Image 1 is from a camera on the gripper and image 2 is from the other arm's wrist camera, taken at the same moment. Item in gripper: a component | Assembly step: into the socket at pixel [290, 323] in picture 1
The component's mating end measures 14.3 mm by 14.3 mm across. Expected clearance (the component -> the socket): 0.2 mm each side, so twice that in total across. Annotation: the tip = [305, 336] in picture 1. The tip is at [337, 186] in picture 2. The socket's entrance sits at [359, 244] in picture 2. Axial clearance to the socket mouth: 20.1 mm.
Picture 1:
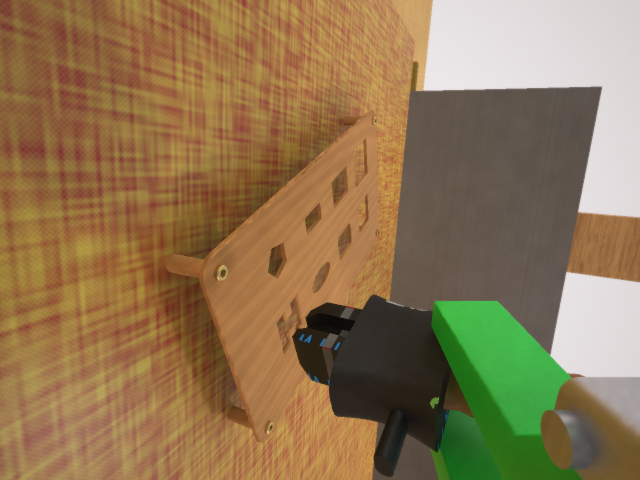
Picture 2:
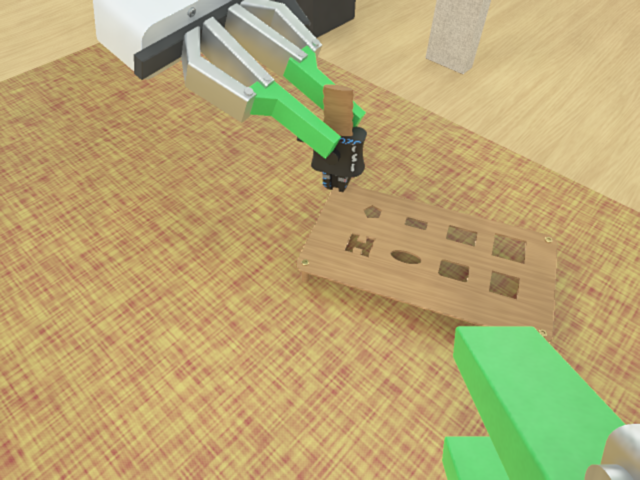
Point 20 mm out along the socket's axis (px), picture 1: [341, 336]
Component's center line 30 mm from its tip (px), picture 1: [417, 366]
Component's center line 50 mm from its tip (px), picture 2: [338, 112]
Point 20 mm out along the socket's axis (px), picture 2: [362, 221]
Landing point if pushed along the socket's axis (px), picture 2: [336, 208]
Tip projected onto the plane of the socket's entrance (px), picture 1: [242, 320]
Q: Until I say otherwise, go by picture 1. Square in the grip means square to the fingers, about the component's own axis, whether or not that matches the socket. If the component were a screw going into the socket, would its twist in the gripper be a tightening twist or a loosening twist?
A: It would be a loosening twist of 14 degrees.
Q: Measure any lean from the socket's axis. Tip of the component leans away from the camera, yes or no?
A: Yes
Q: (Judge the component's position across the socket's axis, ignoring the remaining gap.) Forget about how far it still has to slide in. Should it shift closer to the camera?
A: No
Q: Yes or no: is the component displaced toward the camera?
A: Yes
